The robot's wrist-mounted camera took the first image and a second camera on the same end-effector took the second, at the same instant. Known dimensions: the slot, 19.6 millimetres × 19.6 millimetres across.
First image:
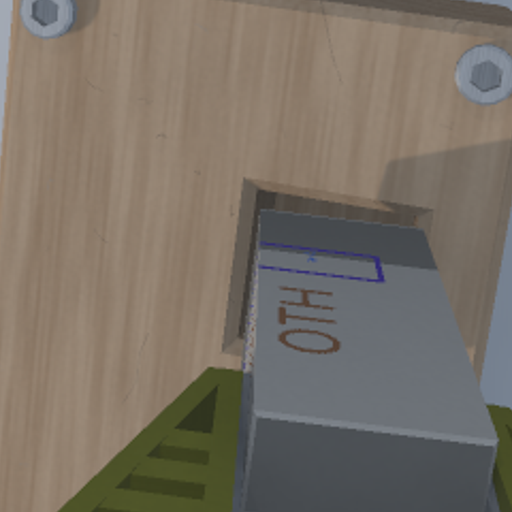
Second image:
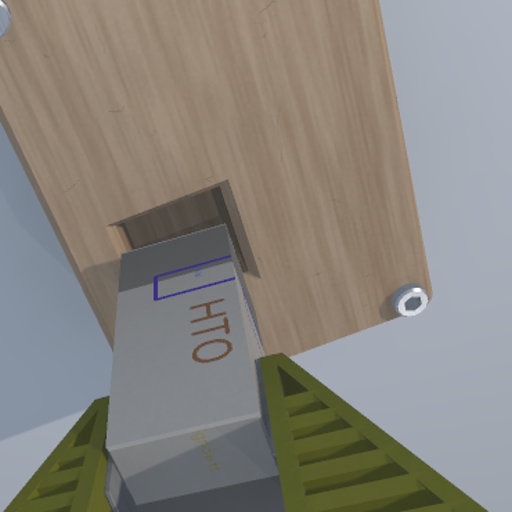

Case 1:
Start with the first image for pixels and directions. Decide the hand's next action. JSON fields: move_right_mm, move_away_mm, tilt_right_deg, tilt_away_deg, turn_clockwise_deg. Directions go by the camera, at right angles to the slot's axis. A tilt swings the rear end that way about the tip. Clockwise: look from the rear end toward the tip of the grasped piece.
{"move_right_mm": -1.0, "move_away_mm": 1.5, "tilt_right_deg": -9, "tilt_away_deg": -2, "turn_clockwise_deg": 0}
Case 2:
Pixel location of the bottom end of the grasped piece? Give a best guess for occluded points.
[330, 292]
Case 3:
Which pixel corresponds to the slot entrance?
[324, 283]
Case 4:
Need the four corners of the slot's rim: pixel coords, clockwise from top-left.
[254, 192], [418, 220], [393, 374], [235, 343]
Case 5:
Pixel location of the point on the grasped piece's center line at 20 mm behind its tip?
[340, 381]
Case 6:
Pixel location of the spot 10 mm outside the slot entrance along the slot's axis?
[315, 314]
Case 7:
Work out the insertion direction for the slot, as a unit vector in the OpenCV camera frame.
[0.19, -0.17, 0.97]
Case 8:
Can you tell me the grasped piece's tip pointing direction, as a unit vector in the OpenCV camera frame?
[0.05, -0.25, 0.97]
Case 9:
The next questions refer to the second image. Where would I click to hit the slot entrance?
[185, 253]
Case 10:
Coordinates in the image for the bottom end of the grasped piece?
[189, 280]
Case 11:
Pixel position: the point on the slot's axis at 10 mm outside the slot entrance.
[198, 285]
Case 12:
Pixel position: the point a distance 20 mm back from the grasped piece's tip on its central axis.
[195, 357]
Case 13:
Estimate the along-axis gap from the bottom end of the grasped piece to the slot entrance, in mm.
6.0 mm
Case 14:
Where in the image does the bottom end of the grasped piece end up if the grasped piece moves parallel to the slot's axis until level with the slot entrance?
[182, 261]
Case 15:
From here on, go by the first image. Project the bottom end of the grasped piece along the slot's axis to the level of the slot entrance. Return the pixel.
[335, 274]
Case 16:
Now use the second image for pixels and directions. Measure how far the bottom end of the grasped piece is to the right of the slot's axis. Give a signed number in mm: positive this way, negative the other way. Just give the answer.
-1.2
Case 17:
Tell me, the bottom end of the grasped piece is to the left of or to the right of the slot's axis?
left
